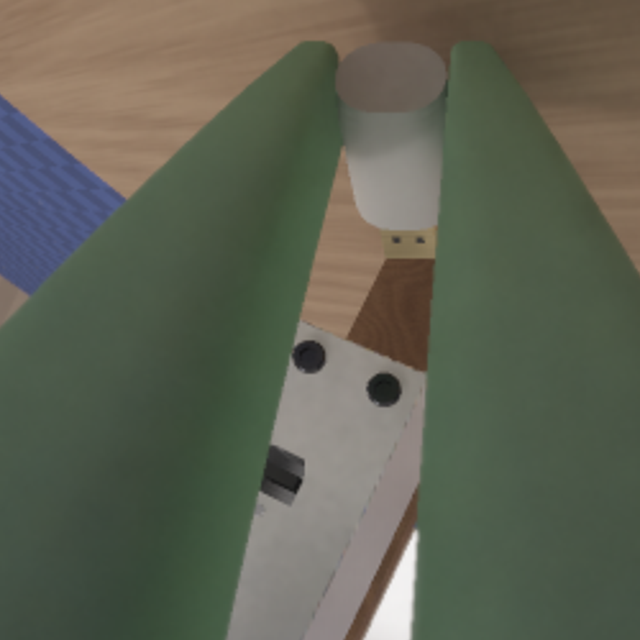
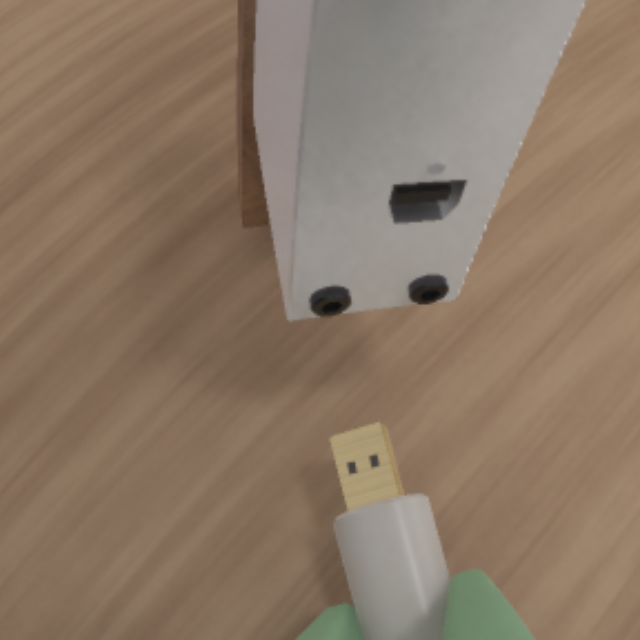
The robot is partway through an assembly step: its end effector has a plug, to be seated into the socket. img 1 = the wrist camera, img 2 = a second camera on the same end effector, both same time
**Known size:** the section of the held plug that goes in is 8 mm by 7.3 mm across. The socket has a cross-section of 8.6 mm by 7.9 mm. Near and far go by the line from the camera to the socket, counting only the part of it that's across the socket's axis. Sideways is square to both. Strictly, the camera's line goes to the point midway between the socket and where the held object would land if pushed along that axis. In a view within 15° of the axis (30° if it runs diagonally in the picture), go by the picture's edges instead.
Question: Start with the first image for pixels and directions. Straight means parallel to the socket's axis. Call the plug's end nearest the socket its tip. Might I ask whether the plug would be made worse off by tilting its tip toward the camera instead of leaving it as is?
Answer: Yes

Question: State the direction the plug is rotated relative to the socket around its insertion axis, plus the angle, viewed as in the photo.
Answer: counterclockwise, 23°

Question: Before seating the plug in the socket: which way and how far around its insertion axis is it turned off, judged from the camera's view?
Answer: counterclockwise 23°

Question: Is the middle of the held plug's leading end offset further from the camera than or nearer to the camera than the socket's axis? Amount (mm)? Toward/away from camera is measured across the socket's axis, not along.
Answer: further, 21.3 mm

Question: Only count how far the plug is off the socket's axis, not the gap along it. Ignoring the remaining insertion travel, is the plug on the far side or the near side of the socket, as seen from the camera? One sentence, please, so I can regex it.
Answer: It is on the far side.

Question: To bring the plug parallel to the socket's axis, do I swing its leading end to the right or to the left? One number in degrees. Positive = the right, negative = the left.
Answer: 4

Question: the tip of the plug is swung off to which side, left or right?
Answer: left

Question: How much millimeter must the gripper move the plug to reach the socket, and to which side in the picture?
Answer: 35.7 mm to the left

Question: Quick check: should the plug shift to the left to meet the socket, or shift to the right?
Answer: It should shift to the left.
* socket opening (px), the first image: [277, 473]
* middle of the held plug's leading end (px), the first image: [412, 239]
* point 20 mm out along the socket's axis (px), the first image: [247, 447]
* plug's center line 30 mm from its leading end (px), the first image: [395, 119]
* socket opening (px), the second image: [424, 202]
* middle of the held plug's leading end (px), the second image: [360, 431]
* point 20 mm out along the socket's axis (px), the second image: [464, 351]
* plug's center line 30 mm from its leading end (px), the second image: [410, 622]
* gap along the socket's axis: 11.6 mm
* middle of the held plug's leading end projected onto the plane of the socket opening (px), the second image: [345, 364]
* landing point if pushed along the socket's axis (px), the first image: [417, 267]
